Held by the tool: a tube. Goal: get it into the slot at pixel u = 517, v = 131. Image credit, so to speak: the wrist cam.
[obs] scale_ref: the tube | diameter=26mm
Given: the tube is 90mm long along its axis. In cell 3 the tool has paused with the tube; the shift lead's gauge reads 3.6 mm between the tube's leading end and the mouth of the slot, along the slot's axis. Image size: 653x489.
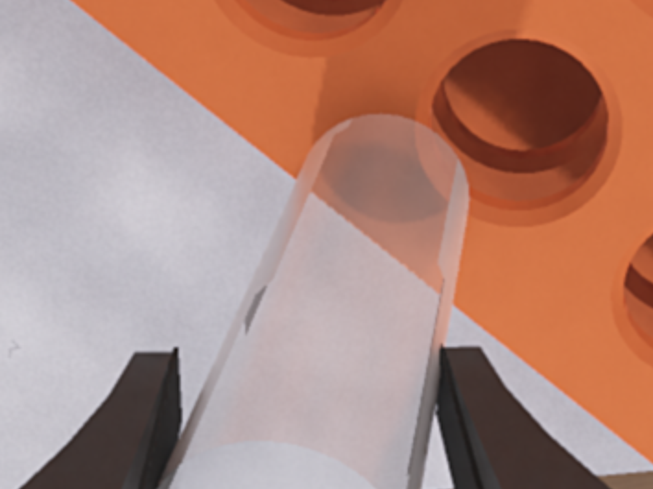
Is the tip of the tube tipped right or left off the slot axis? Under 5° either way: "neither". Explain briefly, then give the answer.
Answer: Tip at (384,193)
50 mm back along its center line: (335,353)
If it were straight, that would be at (335,353)
The difference has a component of 0.0 px right
At about 8.24 px/mm, that's 0.0 / 8.24 = 0.0 mm
Its rear end leans asin(0.0 / 50) = 0° that way
Answer: neither
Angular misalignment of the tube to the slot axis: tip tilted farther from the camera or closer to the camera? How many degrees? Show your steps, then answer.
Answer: Tip at (384,193)
50 mm back along its center line: (335,353)
If it were straight, that would be at (335,353)
The difference has a component of 0.0 px closer to the camera
At about 7.11 px/mm, that's 0.0 / 7.11 = 0.0 mm
Its rear end leans asin(0.0 / 50) = 0° that way
Answer: 0°
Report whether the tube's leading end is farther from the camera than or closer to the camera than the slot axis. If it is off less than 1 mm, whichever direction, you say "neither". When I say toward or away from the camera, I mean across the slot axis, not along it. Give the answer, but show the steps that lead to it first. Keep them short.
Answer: Tip at (384,193), slot at (517,131)
Gap along the axis ≈ 3.6 mm
Pushed straight in, it lands at (387,184)
Its miss has a component of 78.2 px farther from the camera
Scale that way ≈ 6.19 px/mm
Offset = 78.2 / 6.19 = 12.6 mm
Answer: Farther
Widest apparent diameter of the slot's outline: 182 px
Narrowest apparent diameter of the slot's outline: 172 px
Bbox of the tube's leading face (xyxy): [308, 120, 460, 262]
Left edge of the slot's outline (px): (429,113)
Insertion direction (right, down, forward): [0.10, -0.51, 0.86]
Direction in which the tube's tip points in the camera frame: [0.10, -0.51, 0.86]
